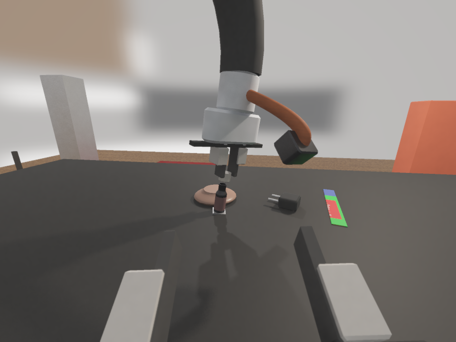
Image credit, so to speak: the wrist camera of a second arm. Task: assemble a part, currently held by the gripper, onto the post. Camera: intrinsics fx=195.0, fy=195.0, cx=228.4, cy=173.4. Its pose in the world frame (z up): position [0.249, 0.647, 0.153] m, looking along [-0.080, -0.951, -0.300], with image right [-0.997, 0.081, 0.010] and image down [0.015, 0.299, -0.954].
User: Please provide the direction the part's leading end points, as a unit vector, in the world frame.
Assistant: [0.16, 0.03, -0.99]
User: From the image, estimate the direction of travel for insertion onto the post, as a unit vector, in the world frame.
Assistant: [0.13, 0.00, -0.99]
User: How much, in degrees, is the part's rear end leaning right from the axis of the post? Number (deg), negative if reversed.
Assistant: 1
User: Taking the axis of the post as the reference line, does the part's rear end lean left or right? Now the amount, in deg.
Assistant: right, 1°
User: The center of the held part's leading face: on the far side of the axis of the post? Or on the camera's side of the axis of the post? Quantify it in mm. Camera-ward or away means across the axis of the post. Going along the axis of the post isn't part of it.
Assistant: Unclear from this view: probably between 19.0 mm to the camera's side and 0.0 mm. A closer look or another angle would help.
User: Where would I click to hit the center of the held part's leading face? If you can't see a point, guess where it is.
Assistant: [224, 180]
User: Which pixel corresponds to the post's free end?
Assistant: [222, 183]
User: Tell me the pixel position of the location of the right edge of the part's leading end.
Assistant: [230, 181]
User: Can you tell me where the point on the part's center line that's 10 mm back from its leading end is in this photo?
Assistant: [225, 174]
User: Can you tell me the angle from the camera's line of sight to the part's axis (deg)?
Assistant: 73°
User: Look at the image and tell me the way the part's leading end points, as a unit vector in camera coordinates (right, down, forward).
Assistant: [-0.16, 0.95, 0.26]
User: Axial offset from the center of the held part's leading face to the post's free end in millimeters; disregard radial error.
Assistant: 7.1 mm
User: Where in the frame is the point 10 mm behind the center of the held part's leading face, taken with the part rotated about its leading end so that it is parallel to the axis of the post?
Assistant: [225, 174]
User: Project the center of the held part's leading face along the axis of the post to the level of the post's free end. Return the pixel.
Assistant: [223, 184]
